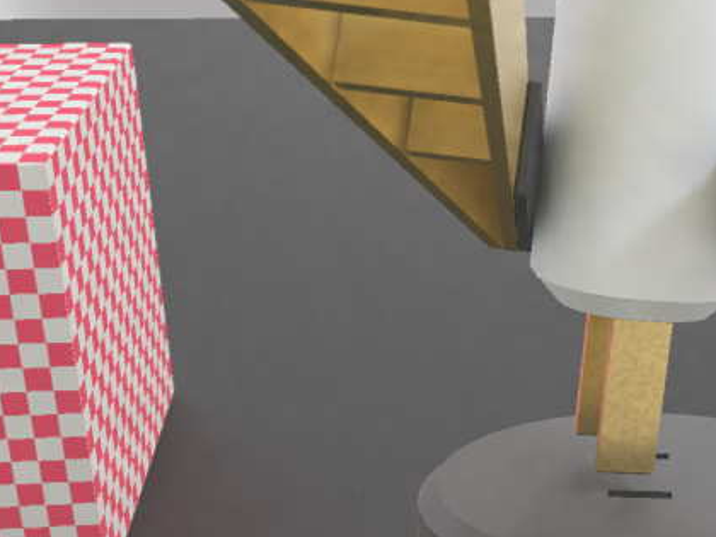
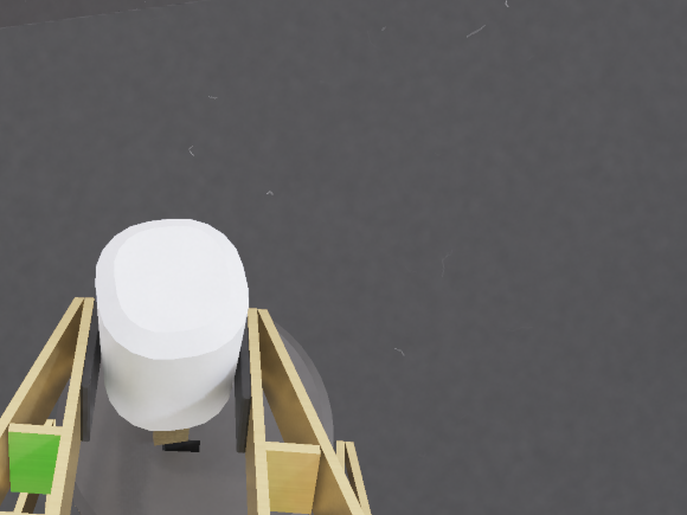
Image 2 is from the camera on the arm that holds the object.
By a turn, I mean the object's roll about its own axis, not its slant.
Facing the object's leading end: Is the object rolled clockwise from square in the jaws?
yes
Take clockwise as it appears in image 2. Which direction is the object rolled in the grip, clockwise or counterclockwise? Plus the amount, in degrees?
counterclockwise, 12°
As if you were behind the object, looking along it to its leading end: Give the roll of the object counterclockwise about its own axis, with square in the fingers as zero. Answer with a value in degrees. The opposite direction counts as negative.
+12
